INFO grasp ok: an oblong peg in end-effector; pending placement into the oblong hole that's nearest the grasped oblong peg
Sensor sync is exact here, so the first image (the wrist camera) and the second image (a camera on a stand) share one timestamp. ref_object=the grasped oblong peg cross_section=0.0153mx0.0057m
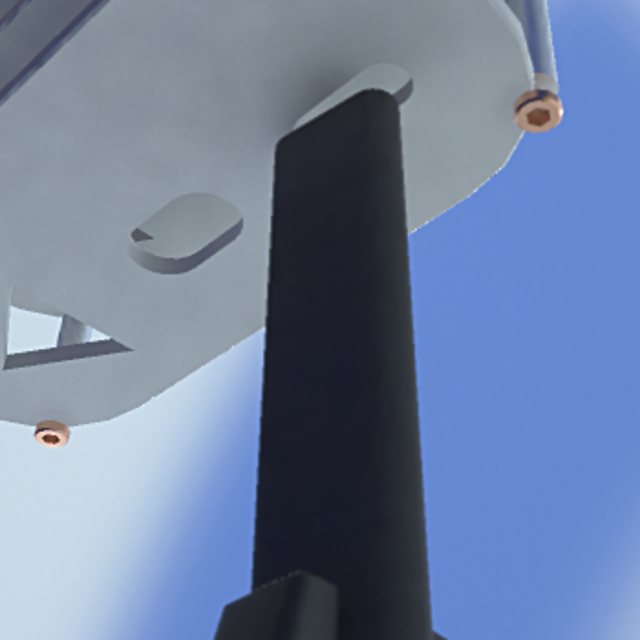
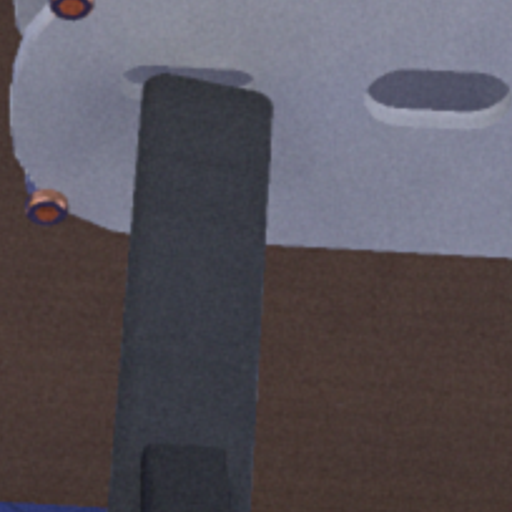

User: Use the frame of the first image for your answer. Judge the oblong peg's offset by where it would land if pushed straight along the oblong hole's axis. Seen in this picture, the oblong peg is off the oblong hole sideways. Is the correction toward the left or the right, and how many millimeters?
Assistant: Toward the right, 1.6 mm
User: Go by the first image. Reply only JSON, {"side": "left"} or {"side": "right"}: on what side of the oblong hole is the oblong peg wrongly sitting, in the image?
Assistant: {"side": "left"}
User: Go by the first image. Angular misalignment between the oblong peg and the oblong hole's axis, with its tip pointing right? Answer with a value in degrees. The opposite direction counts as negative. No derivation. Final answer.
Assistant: -2
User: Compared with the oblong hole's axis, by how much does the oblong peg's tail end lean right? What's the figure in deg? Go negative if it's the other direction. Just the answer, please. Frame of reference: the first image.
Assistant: 2
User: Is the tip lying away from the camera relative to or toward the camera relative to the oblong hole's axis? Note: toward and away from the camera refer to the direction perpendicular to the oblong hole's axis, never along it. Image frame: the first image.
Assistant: away
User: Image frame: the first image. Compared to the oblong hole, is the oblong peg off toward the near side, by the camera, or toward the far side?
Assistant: Toward the far side, 1.5 mm.
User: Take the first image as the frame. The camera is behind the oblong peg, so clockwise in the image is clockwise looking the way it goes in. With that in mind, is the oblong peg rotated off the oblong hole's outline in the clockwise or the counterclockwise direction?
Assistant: It's rotated off in the clockwise direction.
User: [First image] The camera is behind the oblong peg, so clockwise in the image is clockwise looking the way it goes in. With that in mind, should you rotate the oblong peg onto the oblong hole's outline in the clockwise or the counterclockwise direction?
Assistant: Rotate it in the counterclockwise direction.
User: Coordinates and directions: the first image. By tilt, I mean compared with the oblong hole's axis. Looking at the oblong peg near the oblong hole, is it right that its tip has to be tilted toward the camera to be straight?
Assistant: Yes
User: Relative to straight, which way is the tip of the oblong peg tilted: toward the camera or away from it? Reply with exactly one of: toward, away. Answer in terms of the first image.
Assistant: away
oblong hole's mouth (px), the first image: [352, 110]
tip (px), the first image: [336, 131]
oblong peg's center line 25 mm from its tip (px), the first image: [336, 304]
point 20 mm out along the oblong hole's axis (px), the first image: [346, 248]
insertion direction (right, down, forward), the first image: [0.02, -0.75, 0.67]
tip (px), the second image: [207, 98]
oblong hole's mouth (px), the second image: [188, 85]
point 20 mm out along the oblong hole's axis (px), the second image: [189, 216]
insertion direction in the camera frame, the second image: [0.08, -0.80, 0.60]
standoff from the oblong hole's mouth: 1.7 mm
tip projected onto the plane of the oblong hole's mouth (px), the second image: [207, 87]
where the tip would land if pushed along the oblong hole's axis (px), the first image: [336, 120]
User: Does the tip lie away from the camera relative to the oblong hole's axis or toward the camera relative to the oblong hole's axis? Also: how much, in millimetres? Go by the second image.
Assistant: 0.4 mm away
